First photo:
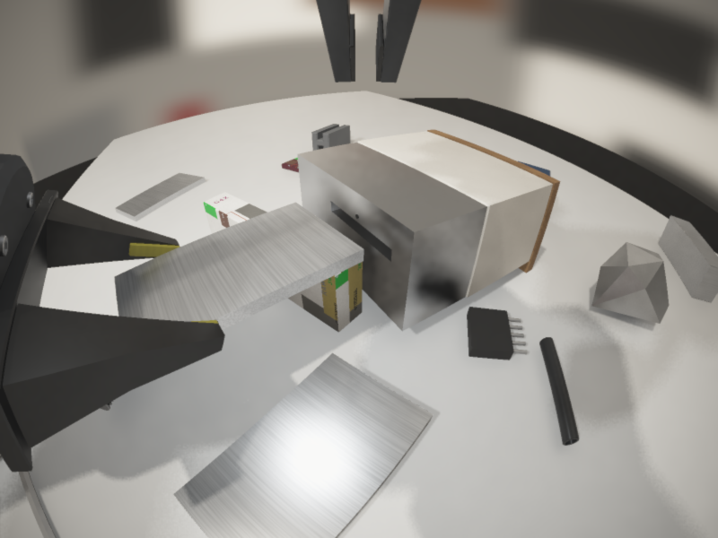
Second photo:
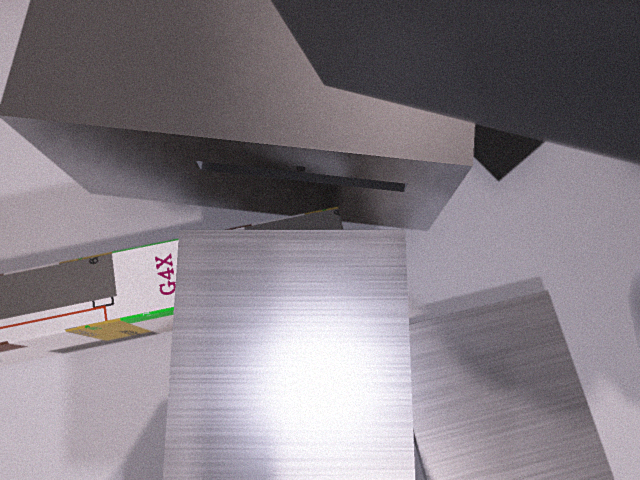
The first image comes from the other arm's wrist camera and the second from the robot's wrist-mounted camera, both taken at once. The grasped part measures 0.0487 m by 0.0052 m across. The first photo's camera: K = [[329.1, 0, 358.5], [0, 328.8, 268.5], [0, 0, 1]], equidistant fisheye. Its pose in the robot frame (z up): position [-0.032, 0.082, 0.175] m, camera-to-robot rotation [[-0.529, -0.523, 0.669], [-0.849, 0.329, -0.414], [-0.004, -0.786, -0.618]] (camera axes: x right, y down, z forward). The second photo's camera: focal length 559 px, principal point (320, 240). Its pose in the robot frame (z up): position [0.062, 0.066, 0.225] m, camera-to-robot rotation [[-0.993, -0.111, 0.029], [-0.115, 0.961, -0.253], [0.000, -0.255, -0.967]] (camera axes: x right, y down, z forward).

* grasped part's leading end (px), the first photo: (326, 227)
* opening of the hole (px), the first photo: (357, 227)
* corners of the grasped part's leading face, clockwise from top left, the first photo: (296, 201), (364, 248), (364, 260), (297, 211)
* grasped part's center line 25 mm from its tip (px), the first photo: (271, 250)
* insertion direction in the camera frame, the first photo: [0.85, -0.33, 0.41]
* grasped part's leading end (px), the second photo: (292, 232)
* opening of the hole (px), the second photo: (301, 176)
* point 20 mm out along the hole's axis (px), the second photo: (290, 259)
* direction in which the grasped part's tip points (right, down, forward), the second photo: [0.00, -0.97, 0.25]
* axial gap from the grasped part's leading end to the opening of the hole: 15.1 mm
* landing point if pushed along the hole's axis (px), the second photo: (301, 168)
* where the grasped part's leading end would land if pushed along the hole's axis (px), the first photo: (357, 217)
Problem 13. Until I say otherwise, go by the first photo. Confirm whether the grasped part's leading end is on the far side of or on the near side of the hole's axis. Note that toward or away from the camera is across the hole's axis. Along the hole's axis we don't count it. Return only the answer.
near side
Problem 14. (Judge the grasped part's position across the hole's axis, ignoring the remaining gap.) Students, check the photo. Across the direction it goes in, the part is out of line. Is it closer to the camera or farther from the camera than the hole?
Closer
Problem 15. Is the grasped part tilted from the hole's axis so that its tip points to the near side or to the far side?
far side
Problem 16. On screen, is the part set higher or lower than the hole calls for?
higher
